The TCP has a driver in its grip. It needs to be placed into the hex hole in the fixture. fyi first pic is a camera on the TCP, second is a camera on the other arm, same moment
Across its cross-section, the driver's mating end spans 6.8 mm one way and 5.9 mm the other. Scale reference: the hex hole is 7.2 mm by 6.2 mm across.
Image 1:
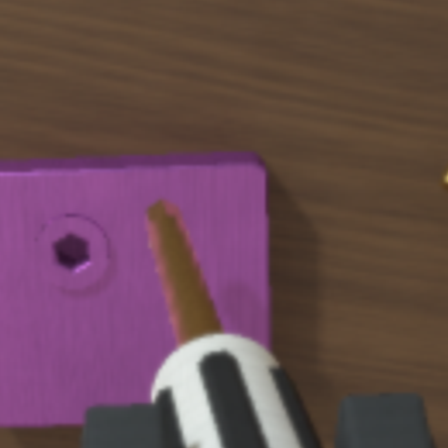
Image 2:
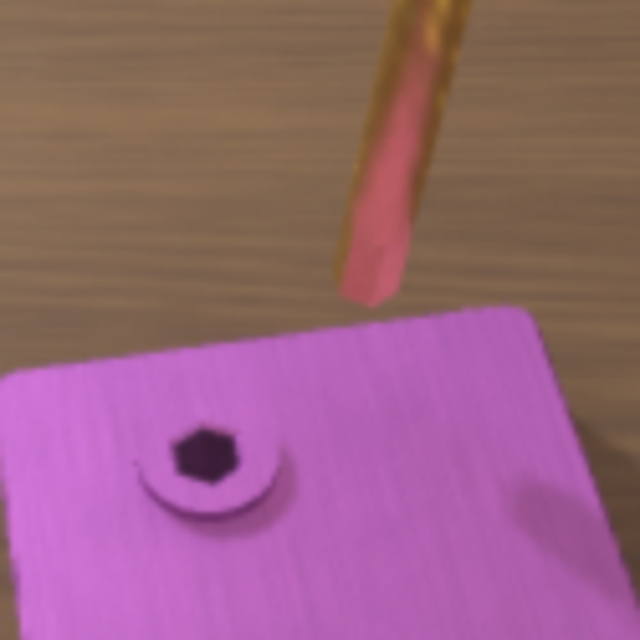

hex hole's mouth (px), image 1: x=71, y=253
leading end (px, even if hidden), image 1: x=162, y=216
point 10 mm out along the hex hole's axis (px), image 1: x=67, y=268
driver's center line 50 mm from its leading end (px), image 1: x=195, y=322
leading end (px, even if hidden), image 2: x=363, y=282
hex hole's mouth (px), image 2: x=207, y=452
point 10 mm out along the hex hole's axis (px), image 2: x=206, y=389
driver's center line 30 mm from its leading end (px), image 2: x=413, y=76
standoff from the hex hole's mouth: 11 mm
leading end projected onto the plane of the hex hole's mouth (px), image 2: x=360, y=356
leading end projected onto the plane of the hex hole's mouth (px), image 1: x=163, y=200
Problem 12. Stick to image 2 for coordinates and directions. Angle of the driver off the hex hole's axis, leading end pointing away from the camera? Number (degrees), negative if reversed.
2.6
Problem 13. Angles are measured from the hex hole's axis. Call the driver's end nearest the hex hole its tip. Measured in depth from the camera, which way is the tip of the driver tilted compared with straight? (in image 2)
Away from the camera
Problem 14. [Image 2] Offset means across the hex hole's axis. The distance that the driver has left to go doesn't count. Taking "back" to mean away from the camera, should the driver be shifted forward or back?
forward
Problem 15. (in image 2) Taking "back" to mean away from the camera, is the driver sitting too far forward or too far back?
too far back
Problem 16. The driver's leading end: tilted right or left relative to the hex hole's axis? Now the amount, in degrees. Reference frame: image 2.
left, 6.9°
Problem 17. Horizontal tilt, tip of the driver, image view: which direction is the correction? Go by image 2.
Right
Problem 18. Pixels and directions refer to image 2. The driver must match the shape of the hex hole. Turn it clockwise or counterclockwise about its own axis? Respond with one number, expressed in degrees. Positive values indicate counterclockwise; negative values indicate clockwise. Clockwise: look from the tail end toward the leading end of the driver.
0.0
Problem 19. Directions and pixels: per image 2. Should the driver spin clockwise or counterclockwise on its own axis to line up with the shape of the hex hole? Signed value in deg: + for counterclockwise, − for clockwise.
0.0
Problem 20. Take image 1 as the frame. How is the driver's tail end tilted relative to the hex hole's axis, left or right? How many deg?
right, 6.4°
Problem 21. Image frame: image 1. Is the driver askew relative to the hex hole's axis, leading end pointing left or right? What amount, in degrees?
left, 6.4°
